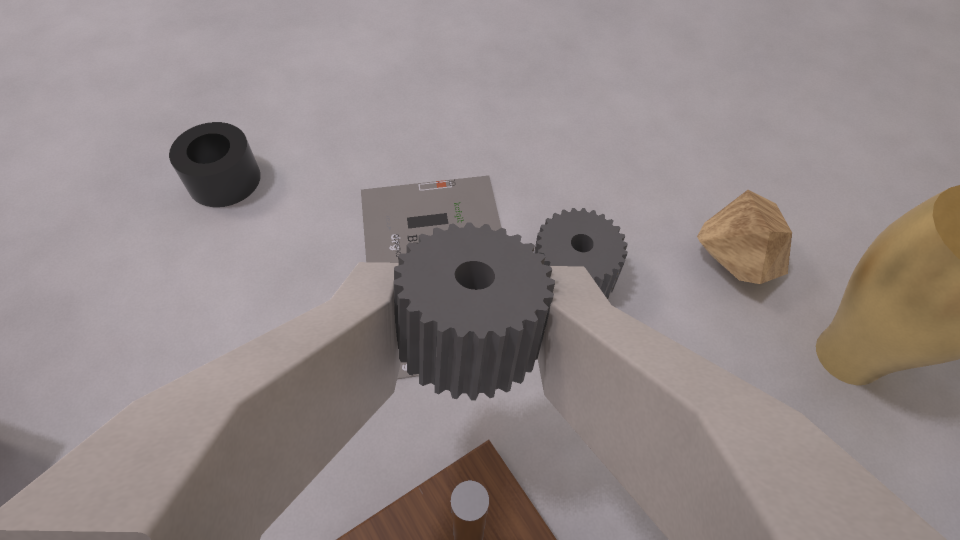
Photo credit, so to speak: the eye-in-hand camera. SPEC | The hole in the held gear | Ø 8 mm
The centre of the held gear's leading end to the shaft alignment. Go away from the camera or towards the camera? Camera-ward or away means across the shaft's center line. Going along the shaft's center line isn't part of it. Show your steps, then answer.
Lower end at (467, 338), shaft at (469, 500)
Gap along the axis ≈ 4.6 mm
Pushed straight on, it lands at (467, 347)
Its miss has a component of 151.8 px away from the camera
Scale that way ≈ 4.54 px/mm
Offset = 151.8 / 4.54 = 33.4 mm
Final answer: Towards

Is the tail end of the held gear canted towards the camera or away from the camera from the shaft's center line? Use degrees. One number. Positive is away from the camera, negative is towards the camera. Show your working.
If it were straight, the held gear would be seen about 27° from end-on
It's seen about 39° from end-on
Its tail end leans 39 - 27 = 12° away from the camera, so its lower end points towards the camera
Final answer: +12

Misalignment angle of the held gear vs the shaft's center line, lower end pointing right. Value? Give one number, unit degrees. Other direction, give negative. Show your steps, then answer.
Lower end at (467, 338)
20 mm back along its center line: (474, 275)
If it were straight, that would be at (468, 291)
The difference has a component of 6.0 px right
At about 5.1 px/mm, that's 6.0 / 5.1 = 1.2 mm
Its tail end leans asin(1.2 / 20) = 3° that way, so its lower end points left
Final answer: -3
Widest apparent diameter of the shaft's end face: 40 px
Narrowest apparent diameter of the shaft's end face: 38 px
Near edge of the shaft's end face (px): (469, 520)
